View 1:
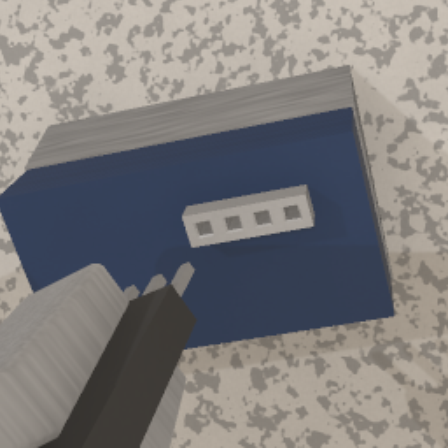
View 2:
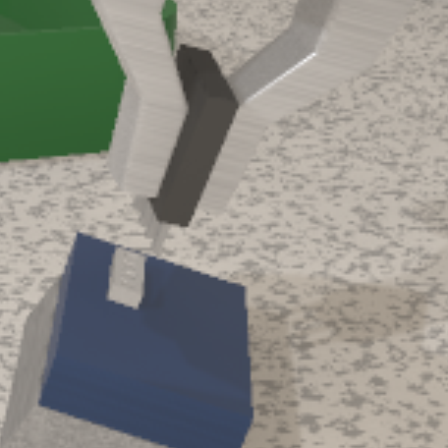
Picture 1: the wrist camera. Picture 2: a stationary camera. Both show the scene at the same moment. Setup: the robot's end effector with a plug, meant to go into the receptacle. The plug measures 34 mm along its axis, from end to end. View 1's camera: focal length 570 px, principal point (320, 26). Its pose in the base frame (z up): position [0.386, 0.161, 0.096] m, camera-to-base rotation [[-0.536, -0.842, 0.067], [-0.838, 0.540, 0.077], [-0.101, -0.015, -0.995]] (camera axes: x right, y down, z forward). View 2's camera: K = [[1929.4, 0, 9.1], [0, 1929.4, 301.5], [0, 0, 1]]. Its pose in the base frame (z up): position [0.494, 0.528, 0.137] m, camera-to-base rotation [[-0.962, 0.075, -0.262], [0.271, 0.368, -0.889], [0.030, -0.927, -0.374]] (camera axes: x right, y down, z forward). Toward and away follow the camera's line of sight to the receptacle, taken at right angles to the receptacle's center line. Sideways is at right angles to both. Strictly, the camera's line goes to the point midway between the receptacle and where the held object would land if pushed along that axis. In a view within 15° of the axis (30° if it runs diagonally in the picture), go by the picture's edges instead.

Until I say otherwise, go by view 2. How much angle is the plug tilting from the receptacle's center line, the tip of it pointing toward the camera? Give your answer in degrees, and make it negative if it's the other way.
-6.4
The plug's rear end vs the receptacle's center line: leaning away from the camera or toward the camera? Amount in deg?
Toward, 6.4 degrees
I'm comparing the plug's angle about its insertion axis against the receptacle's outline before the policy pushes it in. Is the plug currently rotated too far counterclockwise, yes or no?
Yes.
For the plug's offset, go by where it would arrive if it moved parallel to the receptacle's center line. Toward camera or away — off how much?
13 mm toward the camera.
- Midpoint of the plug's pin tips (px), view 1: (146, 284)
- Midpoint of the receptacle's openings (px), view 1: (247, 221)
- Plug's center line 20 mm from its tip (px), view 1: (69, 413)
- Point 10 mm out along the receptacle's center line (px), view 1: (236, 260)
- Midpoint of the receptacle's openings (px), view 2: (129, 270)
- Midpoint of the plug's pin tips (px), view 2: (145, 229)
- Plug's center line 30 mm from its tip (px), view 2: (202, 89)
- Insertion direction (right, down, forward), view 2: [-0.30, 0.88, 0.38]
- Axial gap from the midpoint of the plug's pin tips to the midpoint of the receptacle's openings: 1.3 cm
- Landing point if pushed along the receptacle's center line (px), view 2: (122, 292)
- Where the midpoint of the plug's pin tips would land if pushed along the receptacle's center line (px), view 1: (173, 230)
